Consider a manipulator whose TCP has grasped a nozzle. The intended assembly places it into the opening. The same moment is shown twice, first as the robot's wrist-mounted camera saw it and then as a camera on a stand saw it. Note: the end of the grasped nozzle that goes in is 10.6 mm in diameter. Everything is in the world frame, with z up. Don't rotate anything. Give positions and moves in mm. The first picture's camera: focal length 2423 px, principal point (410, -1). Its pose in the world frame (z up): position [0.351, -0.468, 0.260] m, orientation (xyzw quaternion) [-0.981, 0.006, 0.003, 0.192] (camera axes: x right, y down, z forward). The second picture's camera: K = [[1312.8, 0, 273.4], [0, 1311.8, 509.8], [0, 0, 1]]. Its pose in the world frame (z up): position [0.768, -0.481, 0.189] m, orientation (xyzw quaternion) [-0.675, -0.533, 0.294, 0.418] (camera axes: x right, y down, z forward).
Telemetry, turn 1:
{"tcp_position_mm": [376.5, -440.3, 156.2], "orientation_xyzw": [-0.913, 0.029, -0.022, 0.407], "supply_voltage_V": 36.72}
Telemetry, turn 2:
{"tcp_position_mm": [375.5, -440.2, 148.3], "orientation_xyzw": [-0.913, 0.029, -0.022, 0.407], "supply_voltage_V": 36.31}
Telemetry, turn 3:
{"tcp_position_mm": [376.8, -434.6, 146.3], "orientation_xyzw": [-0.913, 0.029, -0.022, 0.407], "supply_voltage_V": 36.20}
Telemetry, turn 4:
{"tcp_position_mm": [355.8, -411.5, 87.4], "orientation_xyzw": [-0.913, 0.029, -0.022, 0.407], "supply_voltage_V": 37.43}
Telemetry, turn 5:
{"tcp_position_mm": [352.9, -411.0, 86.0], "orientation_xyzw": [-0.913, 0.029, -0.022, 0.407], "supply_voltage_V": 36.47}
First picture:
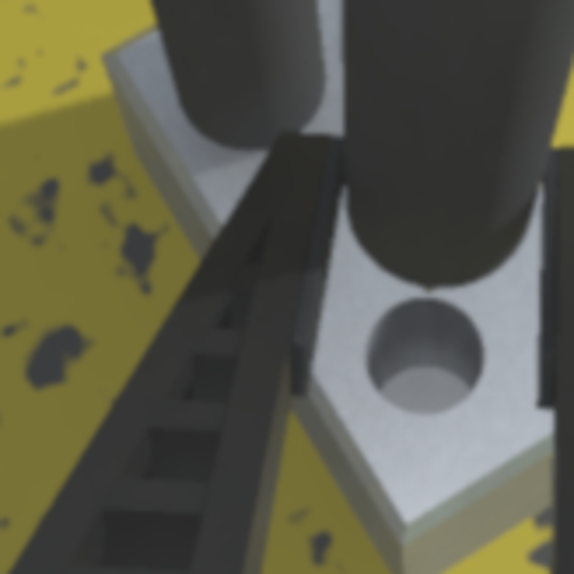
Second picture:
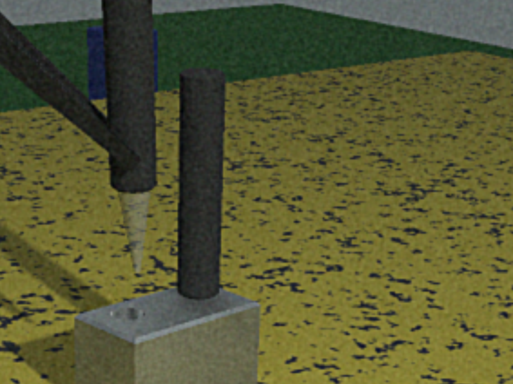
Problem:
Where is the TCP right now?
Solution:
[352.9, -411.0, 86.0]

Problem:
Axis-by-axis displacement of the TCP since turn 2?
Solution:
[-22.6, 29.2, -62.3]

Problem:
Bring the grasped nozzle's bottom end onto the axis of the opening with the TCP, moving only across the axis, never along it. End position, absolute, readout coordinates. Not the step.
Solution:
[352.5, -414.1, 86.0]
